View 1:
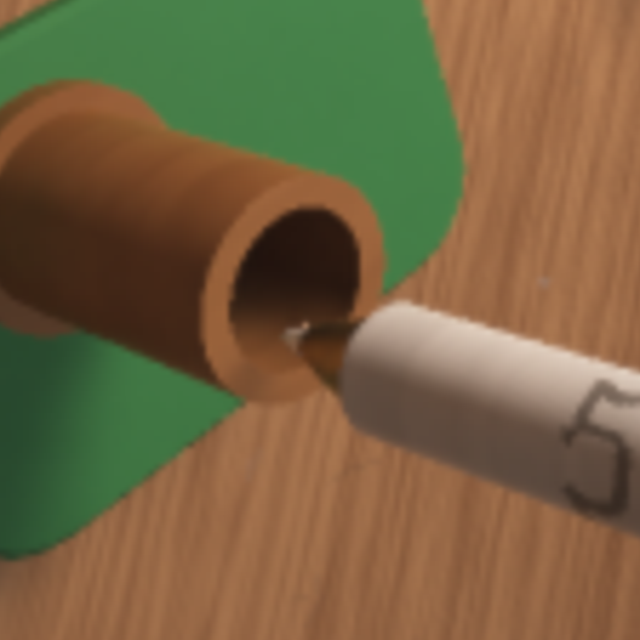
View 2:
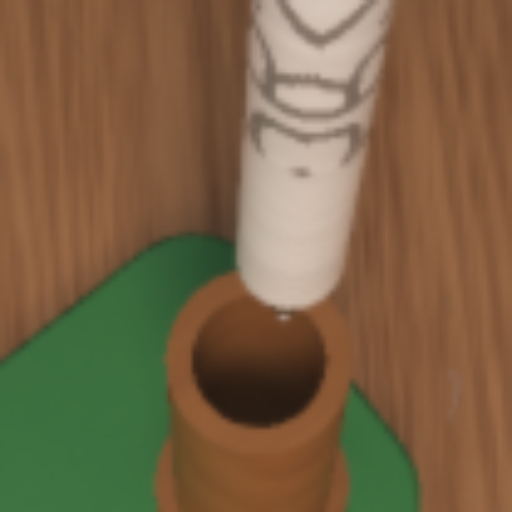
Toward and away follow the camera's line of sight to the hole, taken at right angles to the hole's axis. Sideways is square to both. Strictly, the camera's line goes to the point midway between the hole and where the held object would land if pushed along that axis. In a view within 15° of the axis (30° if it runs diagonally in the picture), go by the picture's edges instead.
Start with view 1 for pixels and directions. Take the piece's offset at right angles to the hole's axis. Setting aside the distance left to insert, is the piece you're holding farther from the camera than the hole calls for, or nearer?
Nearer
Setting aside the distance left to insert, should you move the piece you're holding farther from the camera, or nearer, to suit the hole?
Farther
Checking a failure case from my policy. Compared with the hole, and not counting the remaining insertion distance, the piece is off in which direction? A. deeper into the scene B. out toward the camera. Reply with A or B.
B
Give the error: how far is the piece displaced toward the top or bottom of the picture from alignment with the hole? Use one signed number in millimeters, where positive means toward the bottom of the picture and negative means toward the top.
+3 mm
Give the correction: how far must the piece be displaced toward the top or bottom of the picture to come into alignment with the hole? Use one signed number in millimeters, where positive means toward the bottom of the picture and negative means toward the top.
-3 mm
